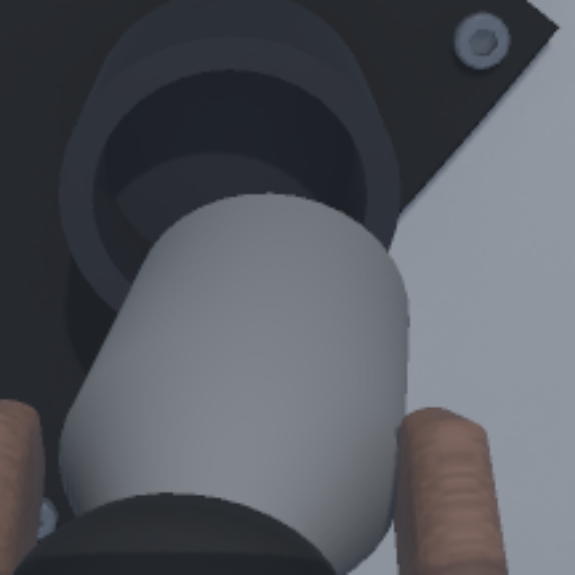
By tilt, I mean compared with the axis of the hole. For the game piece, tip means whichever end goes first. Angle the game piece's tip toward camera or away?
away
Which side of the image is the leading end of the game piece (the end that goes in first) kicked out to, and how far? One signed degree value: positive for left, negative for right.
-8°
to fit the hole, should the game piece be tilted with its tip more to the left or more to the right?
left
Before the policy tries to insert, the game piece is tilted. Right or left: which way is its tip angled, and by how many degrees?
Right, 8 degrees
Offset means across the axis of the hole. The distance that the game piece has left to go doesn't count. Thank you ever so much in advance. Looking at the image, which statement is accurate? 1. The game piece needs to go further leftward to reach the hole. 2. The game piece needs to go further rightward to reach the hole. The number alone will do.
1
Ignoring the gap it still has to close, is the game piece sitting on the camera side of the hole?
No
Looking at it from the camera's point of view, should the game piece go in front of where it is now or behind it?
front
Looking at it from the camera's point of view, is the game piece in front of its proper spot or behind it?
behind
